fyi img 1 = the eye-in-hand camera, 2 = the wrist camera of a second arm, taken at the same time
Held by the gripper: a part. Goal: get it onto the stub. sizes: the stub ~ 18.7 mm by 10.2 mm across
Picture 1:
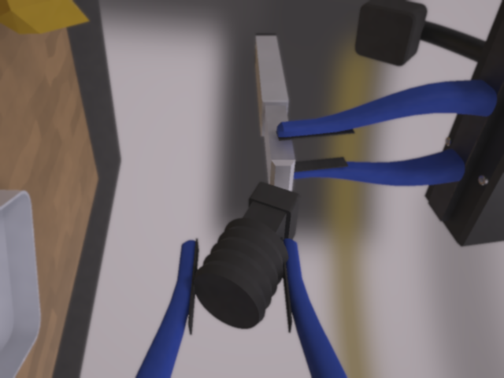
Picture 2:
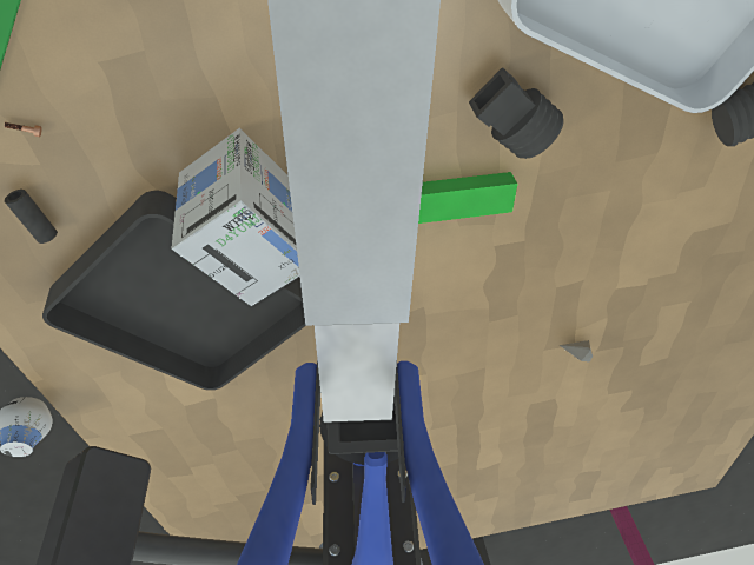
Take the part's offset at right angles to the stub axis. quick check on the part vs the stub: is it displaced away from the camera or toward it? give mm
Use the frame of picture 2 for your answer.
away from the camera, 2.8 mm
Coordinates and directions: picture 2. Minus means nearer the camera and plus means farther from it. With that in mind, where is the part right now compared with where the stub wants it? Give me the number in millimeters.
+2.8 mm
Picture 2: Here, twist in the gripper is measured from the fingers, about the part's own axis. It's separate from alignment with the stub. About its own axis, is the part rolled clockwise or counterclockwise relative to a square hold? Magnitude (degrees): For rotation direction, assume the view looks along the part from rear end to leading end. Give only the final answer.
0.8° counterclockwise
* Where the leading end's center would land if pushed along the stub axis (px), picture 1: [275, 185]
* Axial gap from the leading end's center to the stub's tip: 14.4 mm
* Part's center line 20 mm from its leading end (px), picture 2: [371, 423]
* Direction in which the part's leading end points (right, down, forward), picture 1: [0.42, -0.64, 0.64]
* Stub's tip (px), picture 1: [282, 179]
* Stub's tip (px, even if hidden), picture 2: [357, 407]
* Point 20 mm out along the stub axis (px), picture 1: [286, 212]
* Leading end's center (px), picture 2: [369, 422]
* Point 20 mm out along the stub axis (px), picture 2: [357, 439]
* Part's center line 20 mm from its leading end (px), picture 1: [258, 244]
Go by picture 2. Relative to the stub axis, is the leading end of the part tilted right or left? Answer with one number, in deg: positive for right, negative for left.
-1.7
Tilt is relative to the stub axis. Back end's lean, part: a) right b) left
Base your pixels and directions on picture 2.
a
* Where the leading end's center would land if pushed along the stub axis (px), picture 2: [370, 398]
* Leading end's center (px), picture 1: [278, 209]
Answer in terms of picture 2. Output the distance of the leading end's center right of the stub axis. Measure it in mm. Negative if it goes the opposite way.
+3.7
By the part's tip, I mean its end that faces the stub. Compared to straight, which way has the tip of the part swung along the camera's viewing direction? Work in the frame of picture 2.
Toward the camera
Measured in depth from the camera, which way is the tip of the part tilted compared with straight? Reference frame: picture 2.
Toward the camera
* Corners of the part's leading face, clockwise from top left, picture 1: [259, 180], [300, 193], [295, 235], [258, 222]
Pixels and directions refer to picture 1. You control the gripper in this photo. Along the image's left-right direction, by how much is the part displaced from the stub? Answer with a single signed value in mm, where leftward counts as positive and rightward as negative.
+3.2 mm
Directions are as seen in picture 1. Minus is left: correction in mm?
3.2 mm
